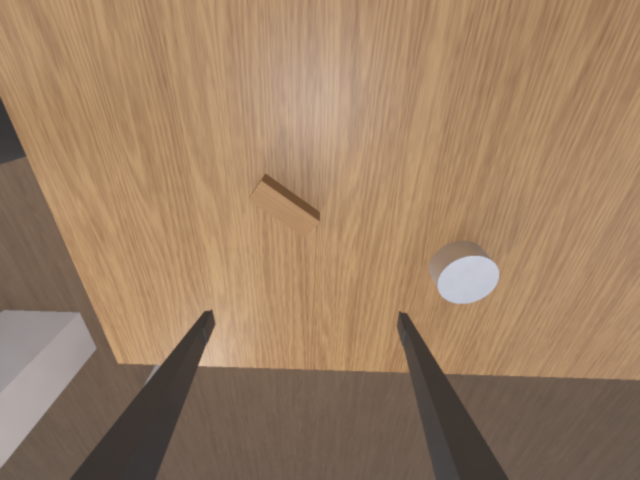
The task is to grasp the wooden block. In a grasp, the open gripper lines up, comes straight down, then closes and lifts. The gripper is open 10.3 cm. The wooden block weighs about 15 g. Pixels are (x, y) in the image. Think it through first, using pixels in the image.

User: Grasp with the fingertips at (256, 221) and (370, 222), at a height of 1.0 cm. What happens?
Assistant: Way in: clear.
The fingers overlap it by 1.0 cm from their tips.
They meet a corner or a slope.
That's too steep for friction to hold.
Answer: It slips out as the fingers close.
